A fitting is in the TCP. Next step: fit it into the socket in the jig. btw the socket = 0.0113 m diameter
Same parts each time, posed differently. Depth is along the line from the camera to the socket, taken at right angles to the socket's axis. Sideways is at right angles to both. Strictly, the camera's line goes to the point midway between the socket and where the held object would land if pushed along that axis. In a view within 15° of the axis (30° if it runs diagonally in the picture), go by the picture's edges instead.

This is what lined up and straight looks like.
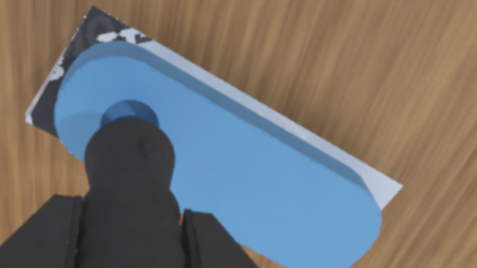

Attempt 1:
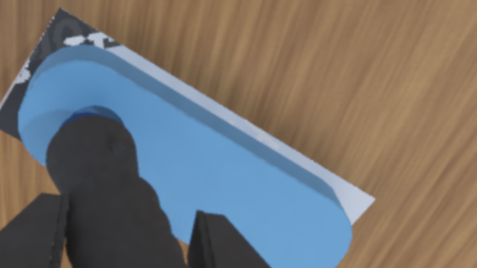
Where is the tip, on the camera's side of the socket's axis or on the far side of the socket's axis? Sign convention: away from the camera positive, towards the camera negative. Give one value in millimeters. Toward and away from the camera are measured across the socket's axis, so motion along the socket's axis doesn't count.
-0.3

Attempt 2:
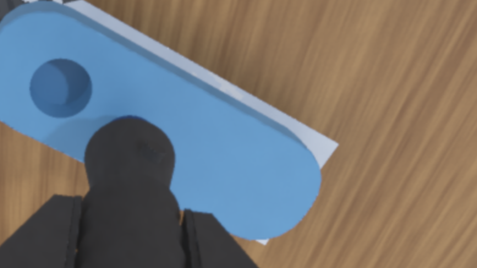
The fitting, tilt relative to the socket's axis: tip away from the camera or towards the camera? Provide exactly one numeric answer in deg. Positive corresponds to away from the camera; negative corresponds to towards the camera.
-1
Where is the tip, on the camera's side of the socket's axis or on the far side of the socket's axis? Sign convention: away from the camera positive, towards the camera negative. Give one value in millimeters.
+10.7

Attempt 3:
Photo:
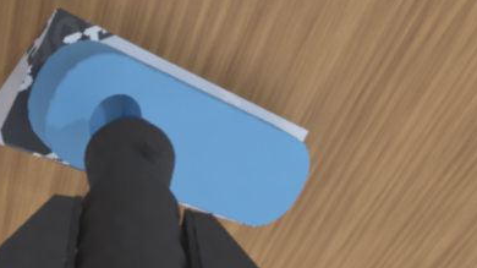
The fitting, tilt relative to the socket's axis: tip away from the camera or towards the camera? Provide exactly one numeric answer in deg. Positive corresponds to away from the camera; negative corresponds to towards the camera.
+20
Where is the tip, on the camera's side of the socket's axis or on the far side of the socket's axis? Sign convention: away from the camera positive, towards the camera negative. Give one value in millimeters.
-1.0

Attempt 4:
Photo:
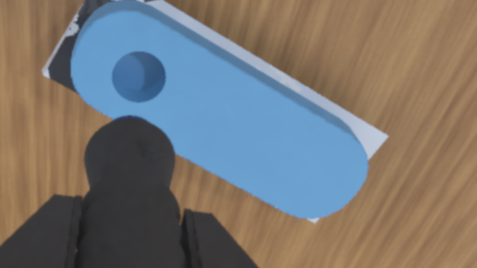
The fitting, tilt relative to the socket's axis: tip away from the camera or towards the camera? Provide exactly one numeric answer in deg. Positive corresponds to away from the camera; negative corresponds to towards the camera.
0
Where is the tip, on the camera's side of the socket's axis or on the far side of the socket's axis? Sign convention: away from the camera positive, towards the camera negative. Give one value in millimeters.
+3.7
